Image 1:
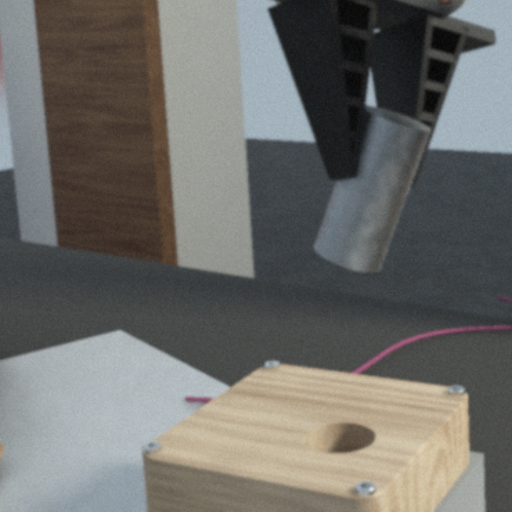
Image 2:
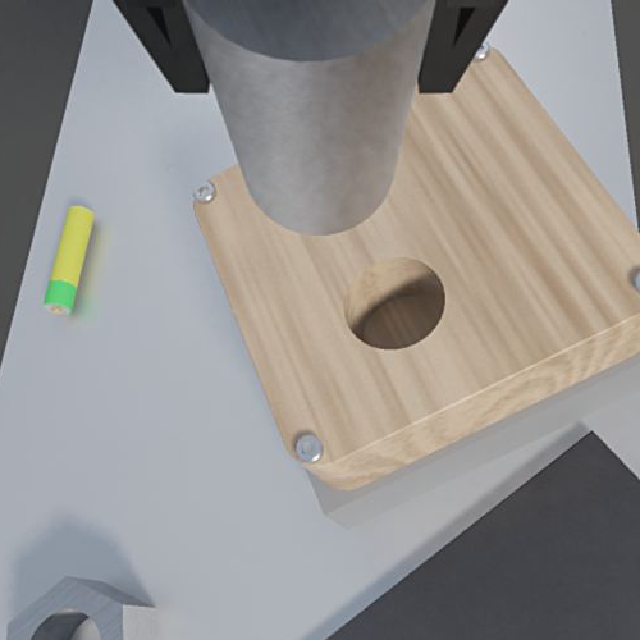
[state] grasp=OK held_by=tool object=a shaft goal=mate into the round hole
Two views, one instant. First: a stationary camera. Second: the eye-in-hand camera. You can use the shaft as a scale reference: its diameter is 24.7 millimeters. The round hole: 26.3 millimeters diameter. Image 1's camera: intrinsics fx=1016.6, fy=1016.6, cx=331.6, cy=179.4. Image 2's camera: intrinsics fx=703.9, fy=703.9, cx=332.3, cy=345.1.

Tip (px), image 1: (347, 257)
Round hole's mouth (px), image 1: (340, 437)
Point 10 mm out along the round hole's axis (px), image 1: (339, 412)
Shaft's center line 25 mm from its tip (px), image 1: (370, 192)
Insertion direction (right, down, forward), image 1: [0.05, 0.98, 0.18]
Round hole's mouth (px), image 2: (393, 302)
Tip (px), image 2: (318, 161)
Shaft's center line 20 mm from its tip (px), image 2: (315, 103)
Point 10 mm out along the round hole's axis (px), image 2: (386, 284)
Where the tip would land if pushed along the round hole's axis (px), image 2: (394, 332)
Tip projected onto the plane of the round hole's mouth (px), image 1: (355, 444)
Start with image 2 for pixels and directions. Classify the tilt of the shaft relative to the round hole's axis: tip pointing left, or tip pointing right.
Left
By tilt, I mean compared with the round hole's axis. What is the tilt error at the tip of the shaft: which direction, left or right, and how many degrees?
Left, 8.3°
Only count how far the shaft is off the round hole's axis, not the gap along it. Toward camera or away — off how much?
8.1 mm toward the camera.
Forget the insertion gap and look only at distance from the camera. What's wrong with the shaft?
Too close to the camera.
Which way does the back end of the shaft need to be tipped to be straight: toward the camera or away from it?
The back end needs to be tipped away from the camera.
